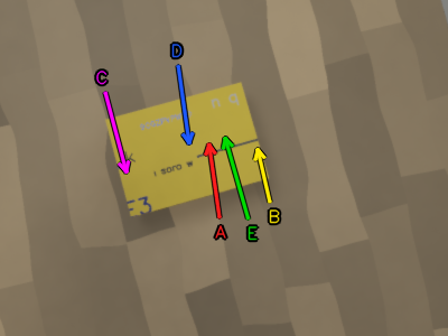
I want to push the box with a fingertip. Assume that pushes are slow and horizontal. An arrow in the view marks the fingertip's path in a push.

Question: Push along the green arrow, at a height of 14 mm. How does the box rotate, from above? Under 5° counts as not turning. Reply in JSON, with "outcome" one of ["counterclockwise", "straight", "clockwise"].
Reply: {"outcome": "counterclockwise"}

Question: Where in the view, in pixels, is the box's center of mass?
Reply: (188, 150)
